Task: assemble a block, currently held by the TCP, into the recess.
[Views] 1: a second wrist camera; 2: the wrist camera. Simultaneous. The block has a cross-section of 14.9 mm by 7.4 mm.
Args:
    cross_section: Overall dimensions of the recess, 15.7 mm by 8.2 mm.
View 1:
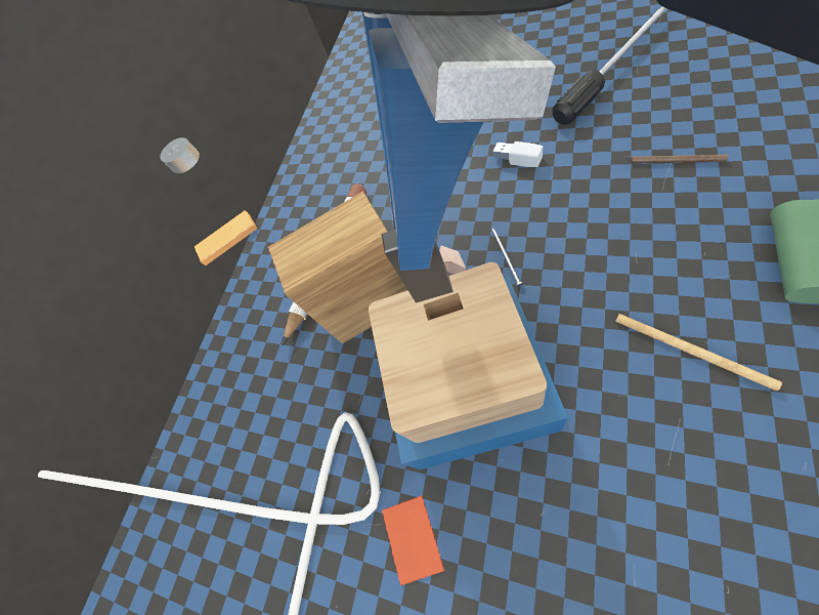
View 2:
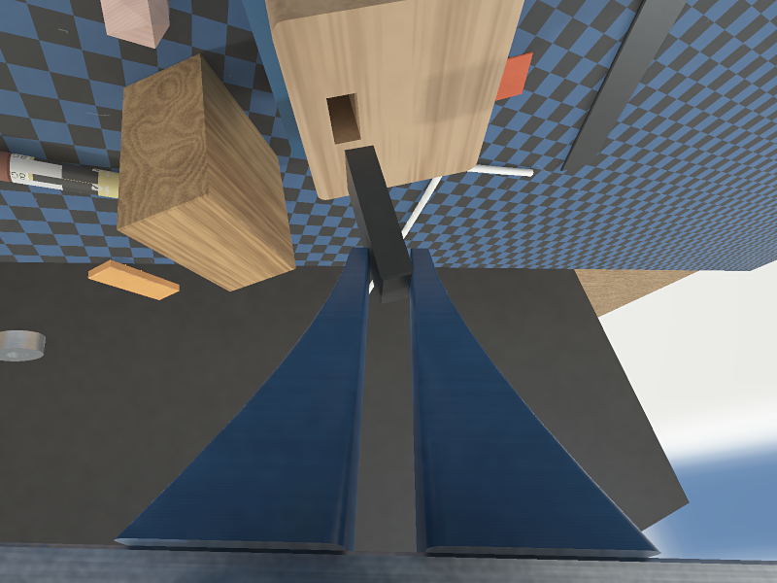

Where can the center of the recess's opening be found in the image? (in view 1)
(443, 306)
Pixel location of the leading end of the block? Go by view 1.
(432, 289)
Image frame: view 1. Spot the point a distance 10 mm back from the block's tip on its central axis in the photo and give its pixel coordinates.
(426, 277)
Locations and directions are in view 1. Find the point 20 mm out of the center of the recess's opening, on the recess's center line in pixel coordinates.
(433, 283)
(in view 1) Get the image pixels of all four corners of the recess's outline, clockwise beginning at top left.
(423, 304), (458, 292), (463, 308), (427, 320)
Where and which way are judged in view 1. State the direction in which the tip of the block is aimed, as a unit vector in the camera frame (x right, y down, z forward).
[0.28, 0.39, 0.87]
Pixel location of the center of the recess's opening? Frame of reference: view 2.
(345, 120)
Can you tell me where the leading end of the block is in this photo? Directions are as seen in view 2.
(359, 167)
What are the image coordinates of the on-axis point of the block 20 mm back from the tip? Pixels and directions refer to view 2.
(377, 229)
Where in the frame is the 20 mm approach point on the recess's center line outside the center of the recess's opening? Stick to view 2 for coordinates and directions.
(359, 174)
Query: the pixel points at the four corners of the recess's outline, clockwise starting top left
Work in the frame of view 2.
(326, 98), (356, 92), (361, 139), (334, 144)
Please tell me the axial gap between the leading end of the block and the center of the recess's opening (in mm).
16
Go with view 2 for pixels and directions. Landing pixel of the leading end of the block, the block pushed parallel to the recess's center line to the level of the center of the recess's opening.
(347, 123)
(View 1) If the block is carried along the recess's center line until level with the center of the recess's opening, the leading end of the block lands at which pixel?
(440, 308)
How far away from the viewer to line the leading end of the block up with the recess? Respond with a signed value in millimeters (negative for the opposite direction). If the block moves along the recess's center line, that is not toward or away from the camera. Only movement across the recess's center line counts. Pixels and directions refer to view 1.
0
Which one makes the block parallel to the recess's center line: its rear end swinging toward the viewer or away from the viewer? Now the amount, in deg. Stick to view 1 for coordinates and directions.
1° away
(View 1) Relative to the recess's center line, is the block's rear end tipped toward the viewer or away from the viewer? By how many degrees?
1° toward
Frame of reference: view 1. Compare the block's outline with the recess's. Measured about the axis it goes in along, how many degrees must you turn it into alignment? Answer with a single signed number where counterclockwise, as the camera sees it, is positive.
+3 degrees
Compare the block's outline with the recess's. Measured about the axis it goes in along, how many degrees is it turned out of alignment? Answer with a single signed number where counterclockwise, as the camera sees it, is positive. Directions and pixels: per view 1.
-3 degrees
